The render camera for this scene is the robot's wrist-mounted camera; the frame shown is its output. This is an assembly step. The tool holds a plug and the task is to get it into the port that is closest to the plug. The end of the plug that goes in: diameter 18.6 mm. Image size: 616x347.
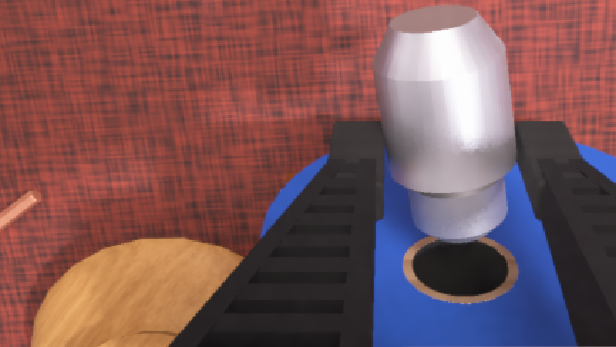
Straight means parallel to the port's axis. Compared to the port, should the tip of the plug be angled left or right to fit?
Left.
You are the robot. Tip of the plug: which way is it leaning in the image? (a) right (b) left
a
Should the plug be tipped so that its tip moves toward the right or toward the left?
Its tip should move toward the left.
